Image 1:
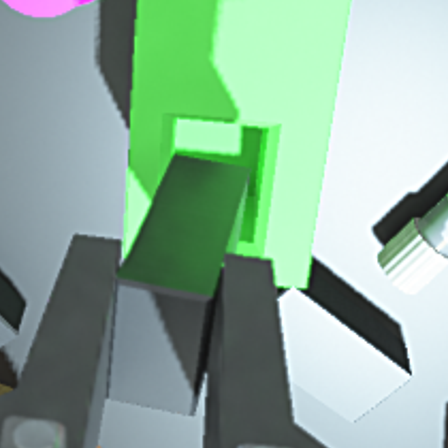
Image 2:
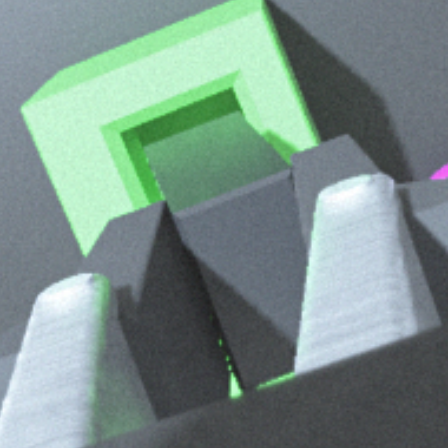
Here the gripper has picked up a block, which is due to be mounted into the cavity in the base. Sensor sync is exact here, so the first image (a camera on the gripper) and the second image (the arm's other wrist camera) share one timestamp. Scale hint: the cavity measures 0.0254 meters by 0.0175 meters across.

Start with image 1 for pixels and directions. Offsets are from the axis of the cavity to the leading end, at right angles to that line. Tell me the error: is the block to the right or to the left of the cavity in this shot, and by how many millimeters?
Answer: To the left, 1.5 millimeters
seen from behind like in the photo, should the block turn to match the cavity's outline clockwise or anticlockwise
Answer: anticlockwise
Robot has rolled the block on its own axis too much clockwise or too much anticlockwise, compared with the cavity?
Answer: clockwise
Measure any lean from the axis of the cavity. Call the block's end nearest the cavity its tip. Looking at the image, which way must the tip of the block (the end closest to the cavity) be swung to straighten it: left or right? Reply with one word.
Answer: left
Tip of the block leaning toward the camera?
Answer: No
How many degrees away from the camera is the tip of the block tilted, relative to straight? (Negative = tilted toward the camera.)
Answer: 4°
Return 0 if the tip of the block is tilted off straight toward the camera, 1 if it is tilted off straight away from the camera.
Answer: 1
